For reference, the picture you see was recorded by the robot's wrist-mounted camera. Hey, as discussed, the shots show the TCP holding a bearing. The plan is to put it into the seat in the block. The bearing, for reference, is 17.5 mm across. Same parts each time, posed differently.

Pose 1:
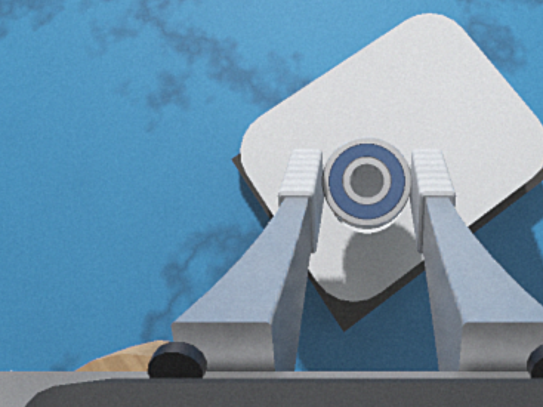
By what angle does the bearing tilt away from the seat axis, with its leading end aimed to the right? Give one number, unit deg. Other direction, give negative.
0
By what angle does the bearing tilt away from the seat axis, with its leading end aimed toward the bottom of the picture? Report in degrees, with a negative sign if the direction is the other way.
0
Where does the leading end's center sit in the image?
[366, 186]
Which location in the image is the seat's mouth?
[366, 193]
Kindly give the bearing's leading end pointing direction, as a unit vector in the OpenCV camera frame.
[0.00, 0.27, 0.96]

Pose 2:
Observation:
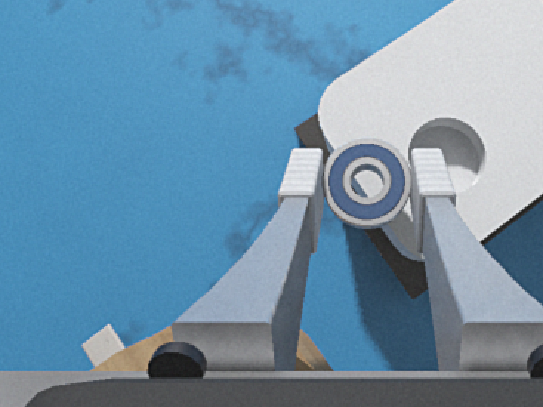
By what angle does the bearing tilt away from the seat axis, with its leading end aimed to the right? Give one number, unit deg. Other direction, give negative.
0
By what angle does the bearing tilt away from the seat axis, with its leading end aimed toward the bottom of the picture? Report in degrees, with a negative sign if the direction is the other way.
0
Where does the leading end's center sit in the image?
[366, 186]
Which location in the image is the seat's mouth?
[447, 154]
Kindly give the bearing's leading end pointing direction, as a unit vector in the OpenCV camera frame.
[0.00, 0.27, 0.96]

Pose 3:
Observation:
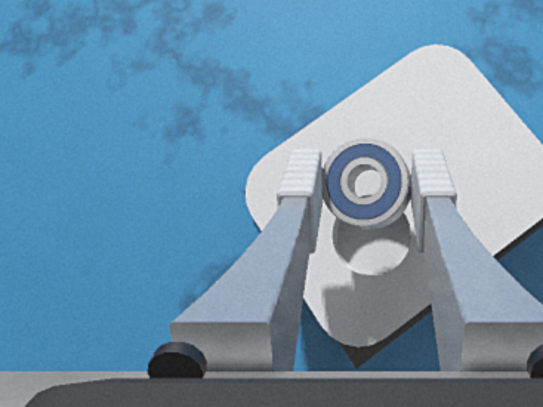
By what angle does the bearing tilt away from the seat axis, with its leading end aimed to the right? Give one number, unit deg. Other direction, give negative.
5
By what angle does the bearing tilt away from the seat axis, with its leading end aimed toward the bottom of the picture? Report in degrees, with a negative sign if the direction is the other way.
0
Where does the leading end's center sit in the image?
[370, 186]
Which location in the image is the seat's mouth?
[371, 234]
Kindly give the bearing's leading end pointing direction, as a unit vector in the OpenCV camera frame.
[0.18, 0.26, 0.95]

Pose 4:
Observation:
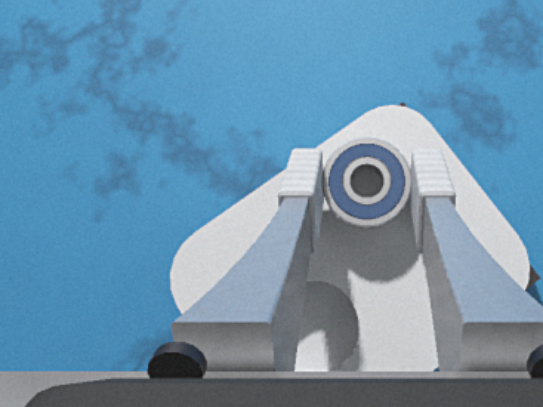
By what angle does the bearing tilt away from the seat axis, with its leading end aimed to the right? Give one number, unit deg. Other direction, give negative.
-3
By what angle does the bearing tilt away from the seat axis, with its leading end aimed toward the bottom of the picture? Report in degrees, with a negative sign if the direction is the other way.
0
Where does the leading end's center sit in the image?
[366, 186]
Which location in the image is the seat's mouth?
[313, 328]
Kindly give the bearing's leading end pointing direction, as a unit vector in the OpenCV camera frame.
[0.00, 0.27, 0.96]

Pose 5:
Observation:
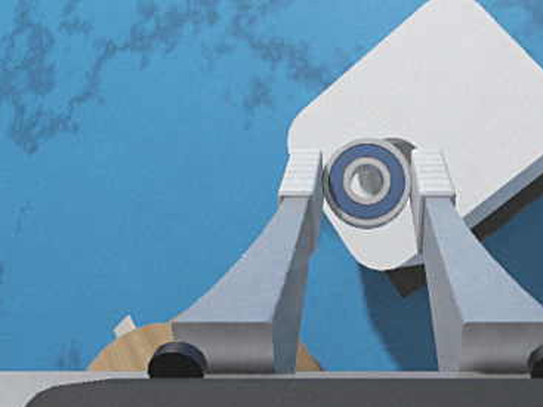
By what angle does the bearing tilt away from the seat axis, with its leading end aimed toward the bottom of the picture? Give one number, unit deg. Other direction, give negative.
9
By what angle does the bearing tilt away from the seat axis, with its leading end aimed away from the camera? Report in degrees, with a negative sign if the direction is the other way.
19
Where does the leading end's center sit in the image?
[366, 186]
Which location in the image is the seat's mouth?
[391, 172]
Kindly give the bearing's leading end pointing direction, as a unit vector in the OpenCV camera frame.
[0.00, 0.27, 0.96]

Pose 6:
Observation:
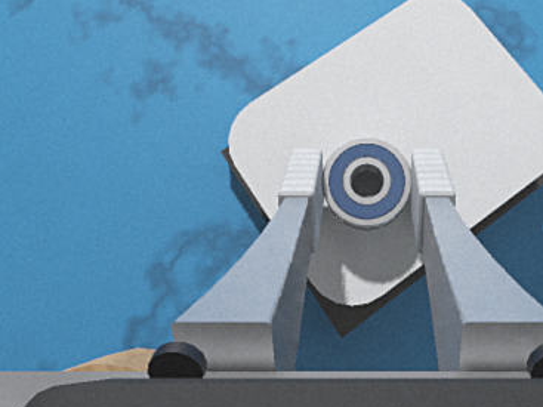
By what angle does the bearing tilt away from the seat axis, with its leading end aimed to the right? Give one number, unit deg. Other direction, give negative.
0
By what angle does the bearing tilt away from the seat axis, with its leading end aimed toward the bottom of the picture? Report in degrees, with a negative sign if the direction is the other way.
0
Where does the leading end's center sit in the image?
[366, 186]
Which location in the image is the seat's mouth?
[366, 186]
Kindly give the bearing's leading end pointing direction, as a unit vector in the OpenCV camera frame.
[0.00, 0.27, 0.96]

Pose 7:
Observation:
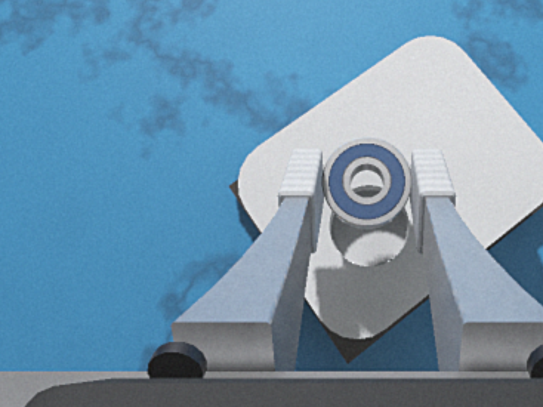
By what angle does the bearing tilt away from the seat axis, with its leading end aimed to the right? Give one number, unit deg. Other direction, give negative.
0
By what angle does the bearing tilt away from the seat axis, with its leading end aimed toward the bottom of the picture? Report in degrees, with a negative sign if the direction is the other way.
0
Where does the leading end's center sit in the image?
[366, 186]
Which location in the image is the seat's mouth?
[369, 225]
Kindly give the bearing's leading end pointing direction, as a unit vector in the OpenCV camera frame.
[0.00, 0.27, 0.96]

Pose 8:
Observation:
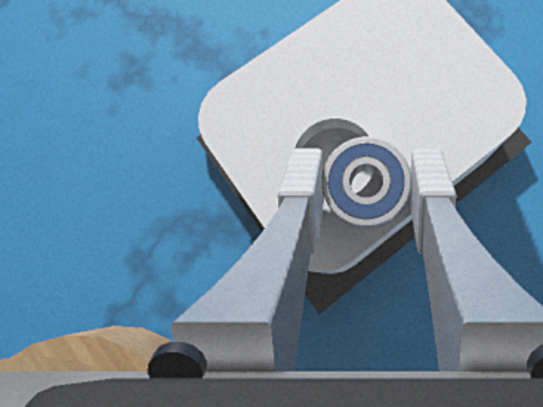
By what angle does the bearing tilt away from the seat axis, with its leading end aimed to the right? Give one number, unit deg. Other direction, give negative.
2
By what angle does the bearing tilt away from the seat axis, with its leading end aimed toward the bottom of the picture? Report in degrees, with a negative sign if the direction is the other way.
-1
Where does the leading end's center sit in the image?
[367, 186]
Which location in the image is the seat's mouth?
[334, 157]
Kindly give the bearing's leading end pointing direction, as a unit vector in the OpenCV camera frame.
[0.04, 0.28, 0.96]
